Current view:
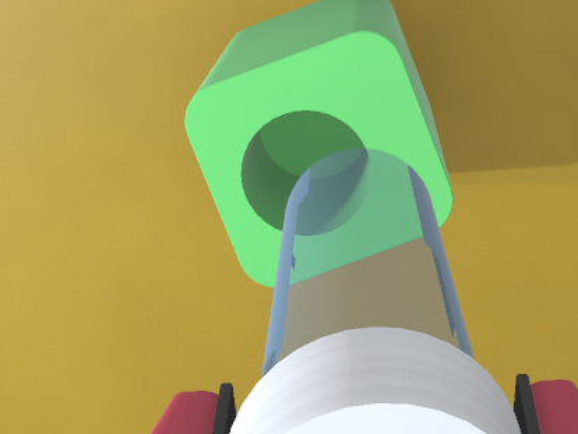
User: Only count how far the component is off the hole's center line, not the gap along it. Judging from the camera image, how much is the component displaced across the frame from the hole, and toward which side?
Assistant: 11.7 mm toward the right
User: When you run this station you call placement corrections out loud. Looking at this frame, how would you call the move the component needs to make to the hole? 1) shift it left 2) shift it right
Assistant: 1
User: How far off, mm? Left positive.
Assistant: -11.7 mm
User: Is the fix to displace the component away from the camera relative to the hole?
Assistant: Yes
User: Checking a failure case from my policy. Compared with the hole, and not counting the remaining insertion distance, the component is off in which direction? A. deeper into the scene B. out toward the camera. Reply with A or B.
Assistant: B
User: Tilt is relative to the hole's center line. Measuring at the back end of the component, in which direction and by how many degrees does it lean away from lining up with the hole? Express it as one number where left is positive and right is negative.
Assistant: -2°
